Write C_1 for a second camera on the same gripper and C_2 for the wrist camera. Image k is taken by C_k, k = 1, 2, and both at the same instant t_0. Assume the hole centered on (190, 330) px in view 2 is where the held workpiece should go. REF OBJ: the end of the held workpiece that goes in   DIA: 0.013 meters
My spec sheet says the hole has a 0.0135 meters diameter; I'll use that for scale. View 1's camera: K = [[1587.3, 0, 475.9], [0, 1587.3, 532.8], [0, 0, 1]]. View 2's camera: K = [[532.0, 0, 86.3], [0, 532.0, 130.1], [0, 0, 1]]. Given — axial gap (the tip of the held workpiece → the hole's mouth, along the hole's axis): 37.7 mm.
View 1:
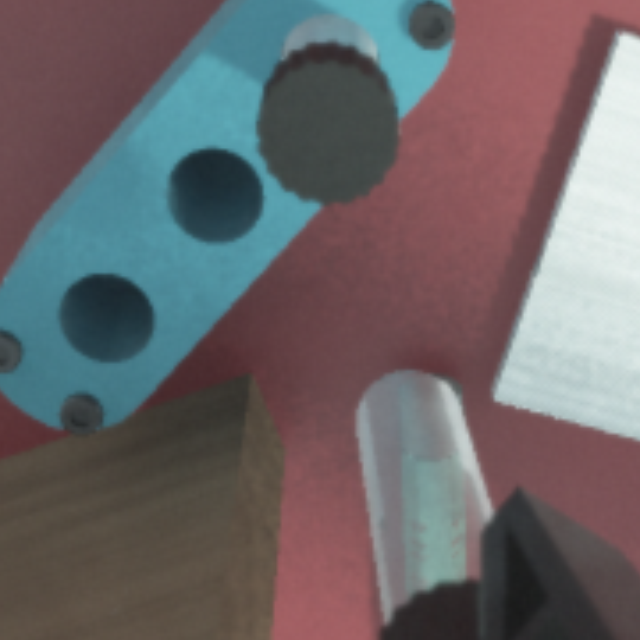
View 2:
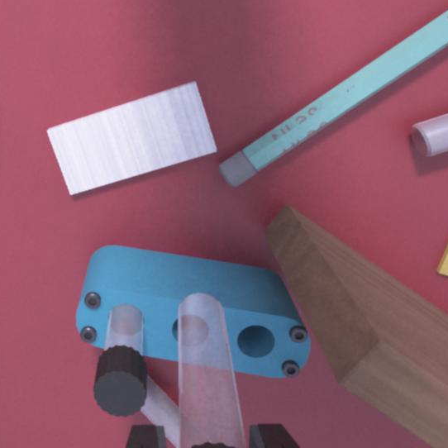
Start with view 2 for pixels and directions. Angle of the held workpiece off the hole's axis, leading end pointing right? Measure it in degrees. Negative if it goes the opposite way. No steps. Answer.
2.1
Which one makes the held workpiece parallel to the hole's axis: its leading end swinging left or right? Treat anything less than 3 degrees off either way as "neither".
neither
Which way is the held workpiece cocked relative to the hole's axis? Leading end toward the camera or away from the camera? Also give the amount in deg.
away, 1.8 degrees
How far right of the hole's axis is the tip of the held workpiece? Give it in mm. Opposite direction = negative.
4.1
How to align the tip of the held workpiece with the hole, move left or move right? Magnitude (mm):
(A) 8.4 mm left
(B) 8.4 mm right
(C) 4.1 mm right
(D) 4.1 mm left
D
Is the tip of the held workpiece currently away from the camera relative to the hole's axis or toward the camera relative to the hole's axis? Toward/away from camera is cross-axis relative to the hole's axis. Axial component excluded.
toward
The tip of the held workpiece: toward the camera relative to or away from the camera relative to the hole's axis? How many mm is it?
toward, 30.5 mm
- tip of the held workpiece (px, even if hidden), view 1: [408, 417]
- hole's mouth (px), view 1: [215, 196]
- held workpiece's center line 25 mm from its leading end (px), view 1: [427, 501]
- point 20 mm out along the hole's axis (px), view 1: [204, 238]
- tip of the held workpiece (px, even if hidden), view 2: [200, 311]
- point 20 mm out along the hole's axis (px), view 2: [194, 365]
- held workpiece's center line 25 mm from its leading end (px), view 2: [205, 365]
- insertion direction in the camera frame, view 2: [0.12, -0.22, 0.97]
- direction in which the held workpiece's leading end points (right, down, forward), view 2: [0.16, -0.20, 0.97]
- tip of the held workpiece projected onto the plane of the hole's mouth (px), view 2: [191, 253]
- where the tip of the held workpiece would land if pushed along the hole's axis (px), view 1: [398, 315]
